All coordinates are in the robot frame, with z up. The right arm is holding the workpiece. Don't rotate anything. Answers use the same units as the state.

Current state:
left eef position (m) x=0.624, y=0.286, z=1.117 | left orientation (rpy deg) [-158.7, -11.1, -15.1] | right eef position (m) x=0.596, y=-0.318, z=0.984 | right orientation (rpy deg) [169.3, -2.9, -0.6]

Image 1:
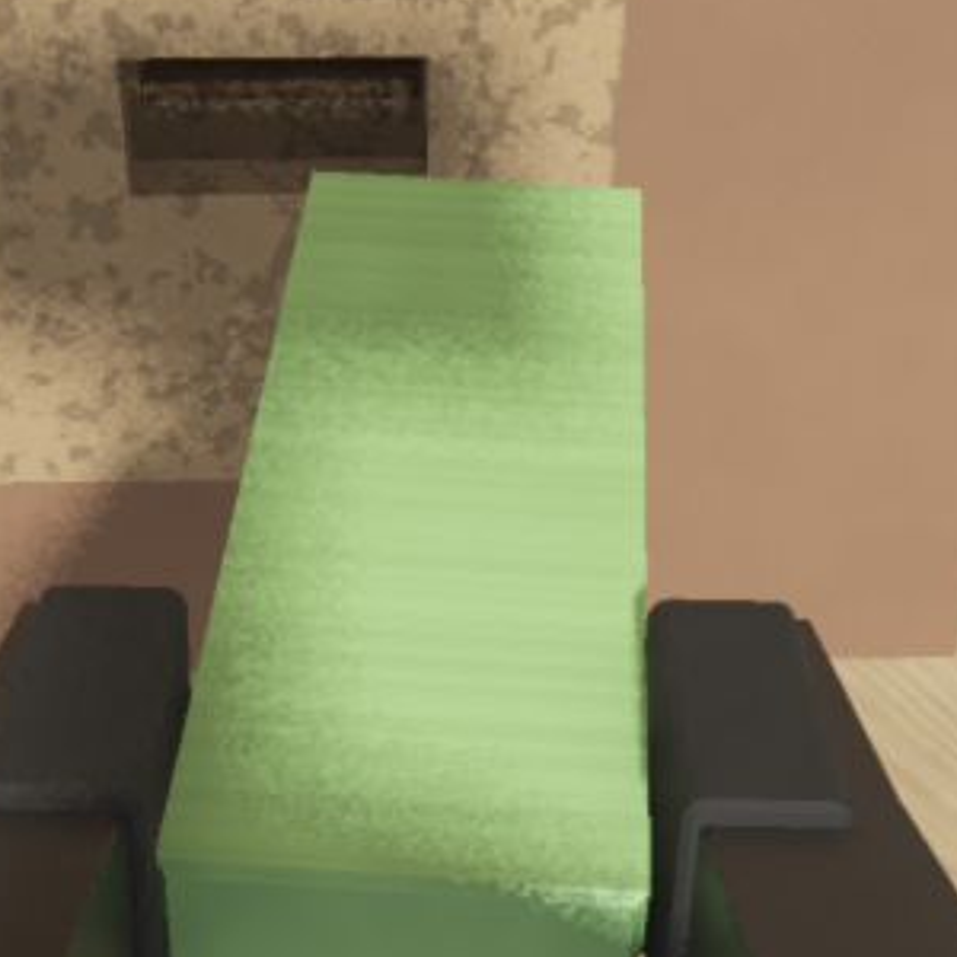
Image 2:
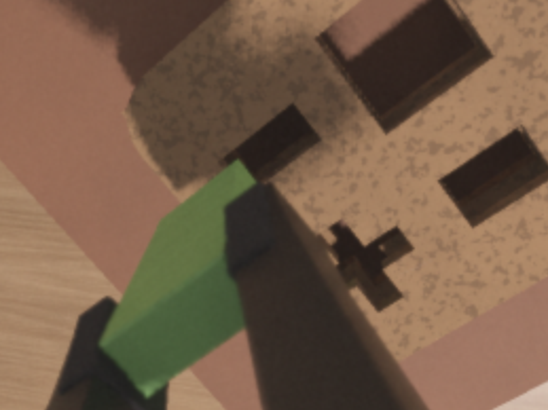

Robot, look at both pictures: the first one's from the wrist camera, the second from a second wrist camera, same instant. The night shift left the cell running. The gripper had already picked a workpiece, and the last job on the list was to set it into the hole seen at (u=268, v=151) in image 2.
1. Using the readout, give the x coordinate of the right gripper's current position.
0.596 m
